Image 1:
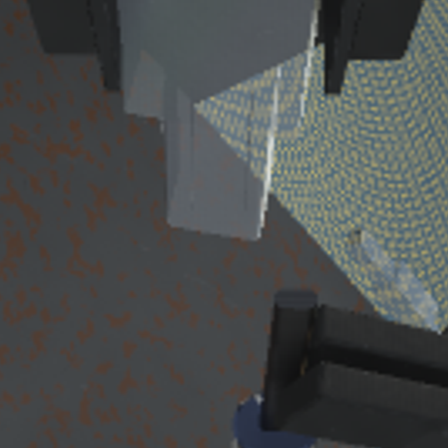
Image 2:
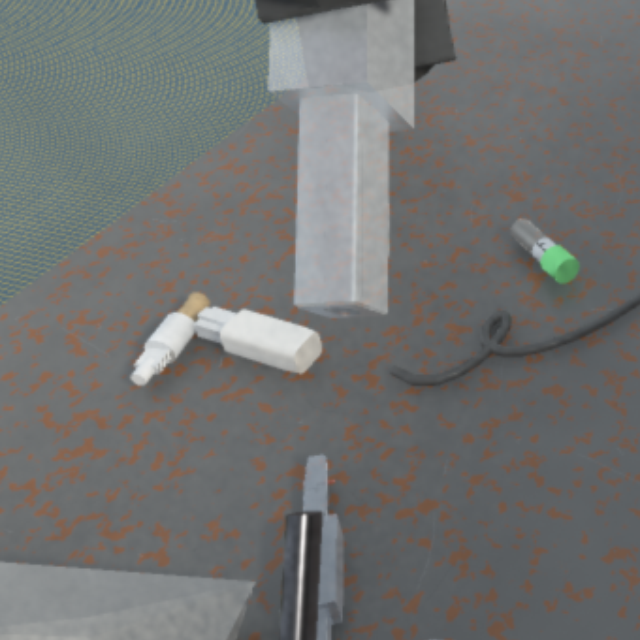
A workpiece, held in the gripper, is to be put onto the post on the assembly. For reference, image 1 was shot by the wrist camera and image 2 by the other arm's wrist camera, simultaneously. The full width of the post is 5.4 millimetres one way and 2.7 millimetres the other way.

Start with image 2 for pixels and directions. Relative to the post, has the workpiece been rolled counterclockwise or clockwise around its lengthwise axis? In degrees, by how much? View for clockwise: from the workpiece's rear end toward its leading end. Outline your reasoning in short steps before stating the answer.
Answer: Across its leading end, its midline runs from (313, 313) to (373, 309)
Matched to the post, that would run from (311, 312) to (374, 310)
So it's rolled about 9° clockwise
=> Clockwise, 9°
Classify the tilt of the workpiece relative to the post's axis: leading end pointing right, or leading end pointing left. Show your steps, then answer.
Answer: Leading end at (342, 311)
30 mm back along its center line: (346, 69)
If it were straight, that would be at (354, 70)
The difference has a component of 7.6 px left
At about 8.55 px/mm, that's 7.6 / 8.55 = 0.9 mm
Its rear end leans asin(0.9 / 30) = 2° that way, so its leading end points right
=> Right
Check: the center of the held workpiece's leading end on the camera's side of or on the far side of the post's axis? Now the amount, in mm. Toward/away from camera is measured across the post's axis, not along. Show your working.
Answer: Image 2: leading end at (342, 311), post at (304, 513)
Image 1: leading end at (218, 205), post at (296, 298)
Let g be the gap along the axis, d the offset away from image 2's camera, and s the offset to the right in image 2
s ≈ 2.9 mm
In image 2 it looks 22.4 mm out along the axis: 1.0 g + 0.07 d = 22.4
In image 1 it looks -9.7 mm across the axis (right is positive): -0.91 d - 0.41 s = -9.7
Solving: g = 21.7 mm, d = 9.4 mm
=> Far side, 9.4 mm
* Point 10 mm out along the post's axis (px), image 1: (302, 260)
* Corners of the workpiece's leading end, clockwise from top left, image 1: (179, 168), (270, 183), (258, 242), (166, 226)
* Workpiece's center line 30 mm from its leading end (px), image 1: (223, 36)
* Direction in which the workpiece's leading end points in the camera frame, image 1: [0.07, 0.59, 0.80]
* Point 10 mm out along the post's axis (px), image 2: (310, 411)
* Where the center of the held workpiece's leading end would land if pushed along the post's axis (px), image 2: (333, 506)
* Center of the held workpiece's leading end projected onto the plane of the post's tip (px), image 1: (216, 295)
